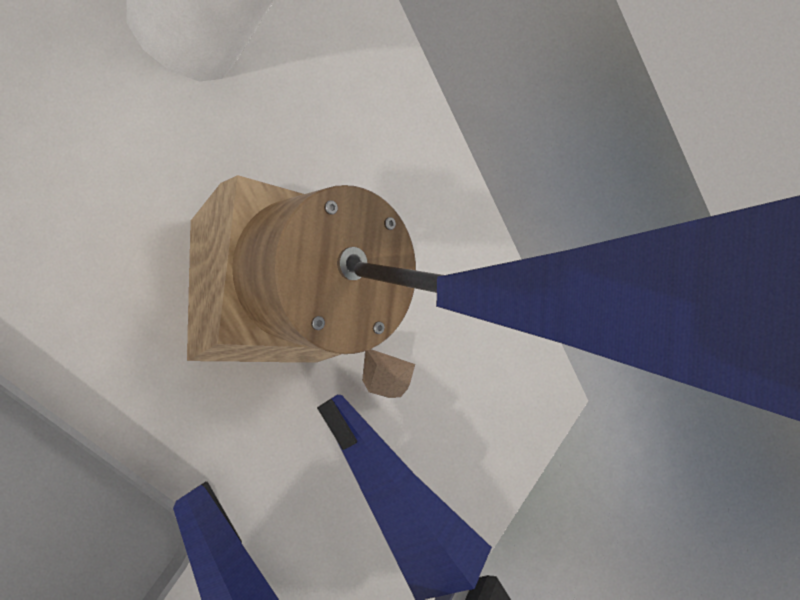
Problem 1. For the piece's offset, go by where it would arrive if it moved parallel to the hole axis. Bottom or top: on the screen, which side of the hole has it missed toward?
bottom
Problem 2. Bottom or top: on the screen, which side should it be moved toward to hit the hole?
top
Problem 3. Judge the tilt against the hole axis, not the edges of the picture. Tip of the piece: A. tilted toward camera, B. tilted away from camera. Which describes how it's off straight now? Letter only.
B
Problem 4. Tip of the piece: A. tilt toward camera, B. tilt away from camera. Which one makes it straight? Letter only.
A
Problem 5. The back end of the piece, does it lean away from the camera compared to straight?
No
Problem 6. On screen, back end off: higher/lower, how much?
Lower, 5.6°
